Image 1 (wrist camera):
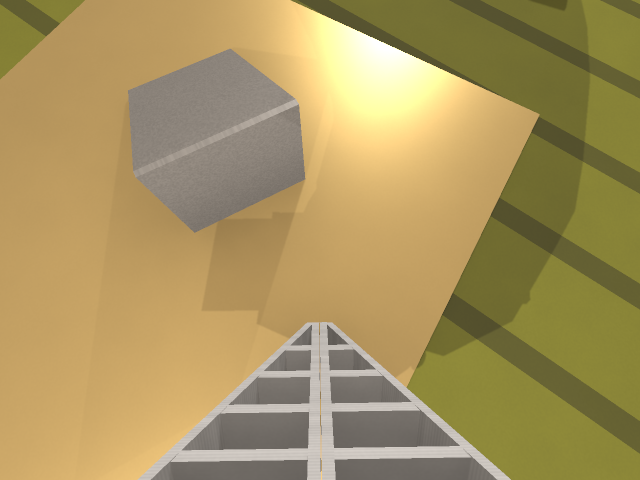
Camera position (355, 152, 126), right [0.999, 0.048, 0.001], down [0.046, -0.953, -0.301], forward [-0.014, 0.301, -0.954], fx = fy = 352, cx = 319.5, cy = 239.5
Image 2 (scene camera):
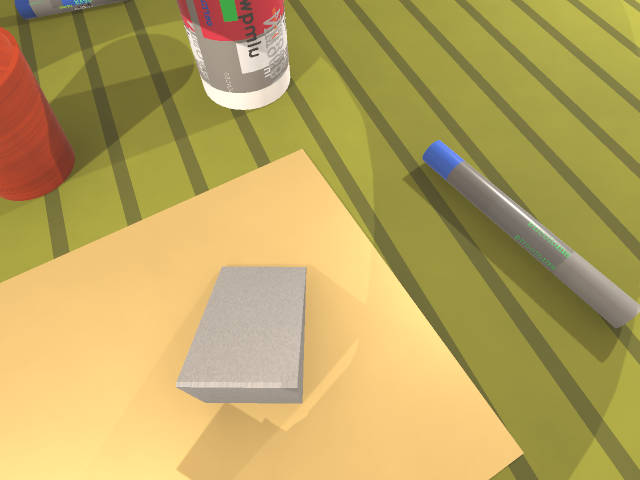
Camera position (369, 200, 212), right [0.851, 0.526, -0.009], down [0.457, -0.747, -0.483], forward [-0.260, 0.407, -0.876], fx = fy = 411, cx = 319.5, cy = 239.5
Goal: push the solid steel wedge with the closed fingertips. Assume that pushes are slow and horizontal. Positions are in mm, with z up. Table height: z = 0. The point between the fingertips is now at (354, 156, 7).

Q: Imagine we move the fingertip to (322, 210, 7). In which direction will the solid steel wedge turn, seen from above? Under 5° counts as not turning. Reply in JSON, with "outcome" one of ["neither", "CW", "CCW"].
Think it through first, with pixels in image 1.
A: The push goes from (319, 340) to (240, 184).
In image 1, it goes mostly up.
The center of mass is at (214, 132). Projected to the push's height, it's at (220, 145).
The push's line passes through the center of mass.
Pushing up, through the center of mass, slides it with almost no turn.
Answer: {"outcome": "neither"}

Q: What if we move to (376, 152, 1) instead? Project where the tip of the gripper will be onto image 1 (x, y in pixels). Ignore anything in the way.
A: (382, 356)

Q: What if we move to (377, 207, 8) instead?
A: (388, 197)
